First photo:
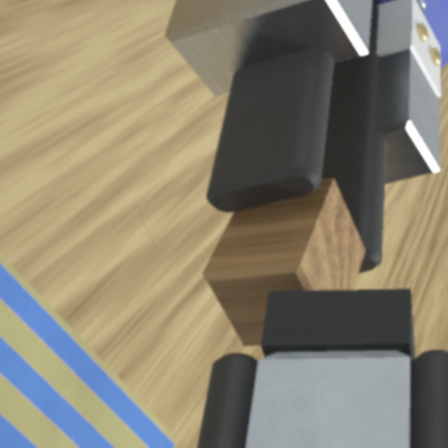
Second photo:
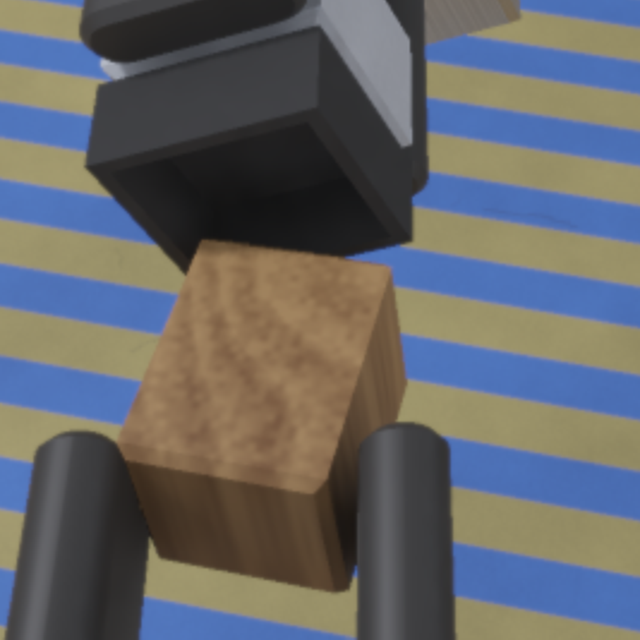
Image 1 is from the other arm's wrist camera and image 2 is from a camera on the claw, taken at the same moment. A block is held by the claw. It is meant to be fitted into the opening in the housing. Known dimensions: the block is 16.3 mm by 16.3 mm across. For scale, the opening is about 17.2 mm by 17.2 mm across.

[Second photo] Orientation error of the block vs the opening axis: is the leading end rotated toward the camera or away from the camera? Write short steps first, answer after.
If it were straight, the block would be seen about 59° from end-on
It's seen about 57° from end-on
Its back end leans 59 - 57 = 2° toward the camera, so its leading end points away from the camera
So: Away
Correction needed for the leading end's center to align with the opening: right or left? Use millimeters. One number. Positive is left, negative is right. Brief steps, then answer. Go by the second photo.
Leading end at [310, 305], opening at [254, 205]
Gap along the axis ≈ 2.6 mm
Pushed straight in, it lands at [311, 278]
Its miss has a component of 60.5 px right
Scale that way ≈ 11.94 px/mm
Offset = 60.5 / 11.94 = 5.1 mm
So: 5.1
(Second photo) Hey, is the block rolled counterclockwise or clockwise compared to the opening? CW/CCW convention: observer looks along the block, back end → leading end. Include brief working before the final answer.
Across its leading end, its midline runs from [229, 292] to [392, 317]
Matched to the opening, that would run from [236, 307] to [387, 302]
So it's rolled about 16° clockwise
So: Clockwise
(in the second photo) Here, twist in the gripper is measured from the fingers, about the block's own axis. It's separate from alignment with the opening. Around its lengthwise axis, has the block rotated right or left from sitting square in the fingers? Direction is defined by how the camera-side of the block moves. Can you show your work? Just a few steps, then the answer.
Across its leading end, its midline runs from [229, 292] to [392, 317]
Square in the fingers, that would run from [229, 289] to [392, 320]
So it's rolled about 3° left
So: Left
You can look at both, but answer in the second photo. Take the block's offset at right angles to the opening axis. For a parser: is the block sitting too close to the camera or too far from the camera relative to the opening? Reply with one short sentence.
It is too far from the camera.
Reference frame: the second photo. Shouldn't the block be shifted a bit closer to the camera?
Yes
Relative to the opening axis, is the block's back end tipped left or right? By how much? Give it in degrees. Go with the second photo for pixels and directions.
15° left
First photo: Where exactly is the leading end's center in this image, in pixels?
[268, 311]
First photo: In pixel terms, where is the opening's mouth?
[346, 325]
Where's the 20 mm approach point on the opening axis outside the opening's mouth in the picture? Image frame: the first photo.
[354, 213]
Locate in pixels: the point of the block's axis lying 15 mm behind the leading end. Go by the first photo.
[297, 240]
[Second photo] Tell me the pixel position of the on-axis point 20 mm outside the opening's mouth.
[238, 437]
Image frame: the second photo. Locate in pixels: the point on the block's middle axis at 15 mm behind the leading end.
[255, 461]
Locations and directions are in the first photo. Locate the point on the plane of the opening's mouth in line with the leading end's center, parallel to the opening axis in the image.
[266, 327]
